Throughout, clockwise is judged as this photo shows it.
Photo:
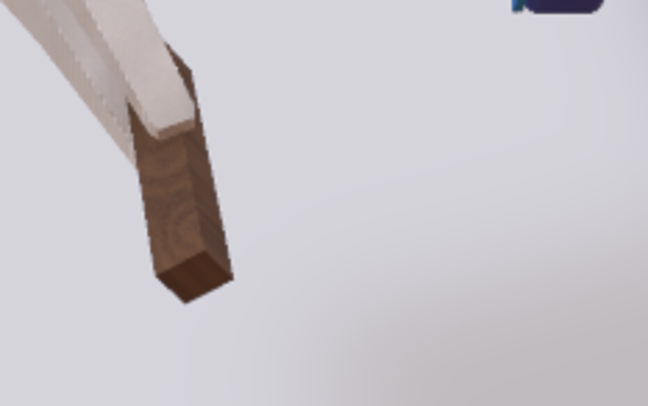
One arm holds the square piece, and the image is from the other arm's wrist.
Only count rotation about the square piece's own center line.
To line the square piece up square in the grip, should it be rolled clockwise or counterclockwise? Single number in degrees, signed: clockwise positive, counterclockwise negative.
28
